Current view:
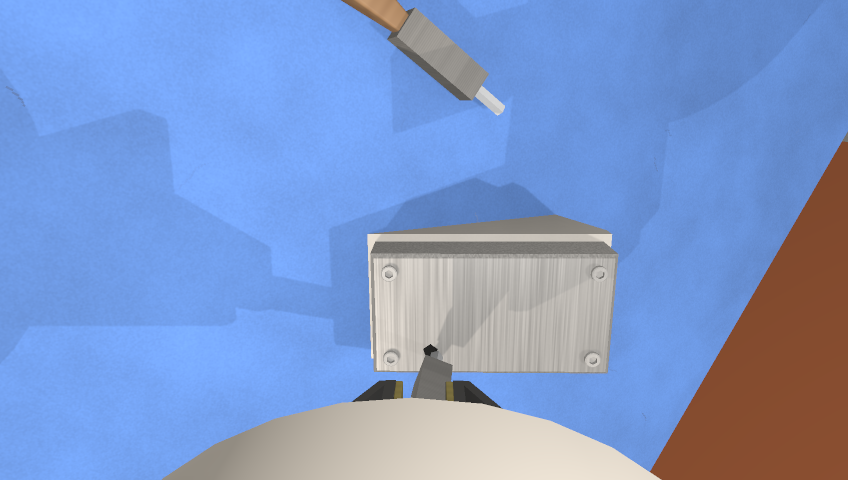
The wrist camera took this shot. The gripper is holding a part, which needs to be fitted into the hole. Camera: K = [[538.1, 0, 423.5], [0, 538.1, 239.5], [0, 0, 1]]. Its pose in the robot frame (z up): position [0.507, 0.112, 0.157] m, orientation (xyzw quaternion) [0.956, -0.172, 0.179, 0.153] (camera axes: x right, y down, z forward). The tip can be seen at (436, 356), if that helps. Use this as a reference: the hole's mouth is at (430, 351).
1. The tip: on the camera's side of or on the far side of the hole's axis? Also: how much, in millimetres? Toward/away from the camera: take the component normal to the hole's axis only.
far side, 1 mm
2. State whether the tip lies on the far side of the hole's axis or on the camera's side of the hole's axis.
far side
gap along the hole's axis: 1 mm
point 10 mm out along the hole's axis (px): (430, 367)
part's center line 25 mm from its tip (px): (429, 397)
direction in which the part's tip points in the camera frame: [0.10, -0.22, 0.97]
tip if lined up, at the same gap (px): (430, 352)
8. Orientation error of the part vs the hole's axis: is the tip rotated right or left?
right
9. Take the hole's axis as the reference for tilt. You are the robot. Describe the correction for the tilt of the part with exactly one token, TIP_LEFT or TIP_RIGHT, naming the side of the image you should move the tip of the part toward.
TIP_LEFT
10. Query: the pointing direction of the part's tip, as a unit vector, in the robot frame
[0.45, -0.18, -0.87]
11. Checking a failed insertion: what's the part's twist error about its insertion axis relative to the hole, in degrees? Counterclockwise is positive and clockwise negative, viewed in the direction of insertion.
-20.1°
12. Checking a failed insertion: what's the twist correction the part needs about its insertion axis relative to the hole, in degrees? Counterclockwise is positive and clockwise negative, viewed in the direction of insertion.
20.1°
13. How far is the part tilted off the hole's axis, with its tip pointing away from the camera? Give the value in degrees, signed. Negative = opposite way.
2.1
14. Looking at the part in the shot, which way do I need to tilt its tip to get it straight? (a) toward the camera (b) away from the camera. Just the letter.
a
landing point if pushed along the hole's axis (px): (436, 355)
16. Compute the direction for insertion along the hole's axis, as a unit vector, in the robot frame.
[0.39, -0.12, -0.91]
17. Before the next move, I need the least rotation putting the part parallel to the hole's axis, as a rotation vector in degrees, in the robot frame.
[3, 4, 1]
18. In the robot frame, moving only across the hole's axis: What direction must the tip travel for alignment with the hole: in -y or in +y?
+y
